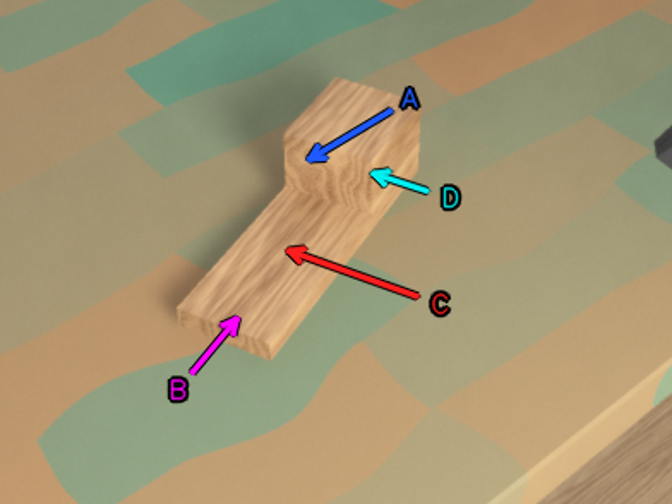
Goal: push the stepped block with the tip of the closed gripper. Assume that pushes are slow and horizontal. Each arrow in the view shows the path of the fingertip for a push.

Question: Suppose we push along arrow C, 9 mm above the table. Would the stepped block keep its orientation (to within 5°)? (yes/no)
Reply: no
